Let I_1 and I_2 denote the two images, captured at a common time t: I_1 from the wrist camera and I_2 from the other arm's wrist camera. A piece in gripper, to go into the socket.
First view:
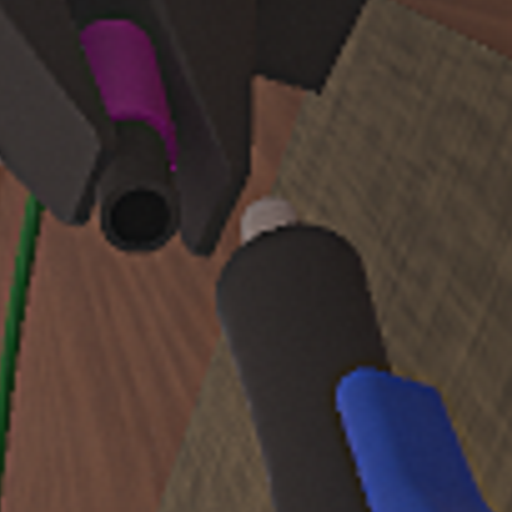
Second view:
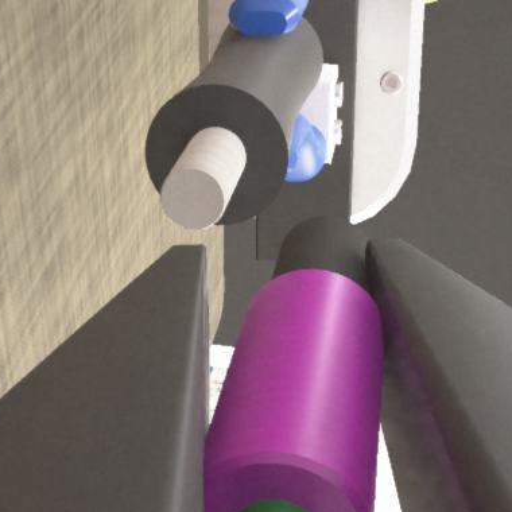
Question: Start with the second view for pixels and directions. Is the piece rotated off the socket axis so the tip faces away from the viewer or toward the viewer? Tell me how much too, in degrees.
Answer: 1 deg toward
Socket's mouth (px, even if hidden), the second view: (326, 261)
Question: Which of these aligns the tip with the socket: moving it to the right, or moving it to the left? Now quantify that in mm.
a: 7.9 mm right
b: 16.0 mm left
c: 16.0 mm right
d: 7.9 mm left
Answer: c
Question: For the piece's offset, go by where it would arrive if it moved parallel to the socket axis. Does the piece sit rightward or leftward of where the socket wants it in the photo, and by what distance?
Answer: Leftward, 16.0 mm
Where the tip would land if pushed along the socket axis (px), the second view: (188, 207)
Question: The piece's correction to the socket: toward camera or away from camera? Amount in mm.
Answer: Away from camera, 0.7 mm.
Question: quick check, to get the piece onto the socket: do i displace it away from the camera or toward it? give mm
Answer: away from the camera, 0.7 mm
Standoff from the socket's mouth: 2.7 mm
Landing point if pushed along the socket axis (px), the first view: (265, 212)
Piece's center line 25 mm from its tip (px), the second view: (225, 138)
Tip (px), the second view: (192, 199)
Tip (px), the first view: (268, 222)
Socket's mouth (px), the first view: (140, 217)
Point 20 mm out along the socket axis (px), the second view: (337, 200)
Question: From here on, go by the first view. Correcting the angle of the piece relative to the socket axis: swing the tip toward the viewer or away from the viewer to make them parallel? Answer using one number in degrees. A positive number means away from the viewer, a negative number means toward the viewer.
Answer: 1
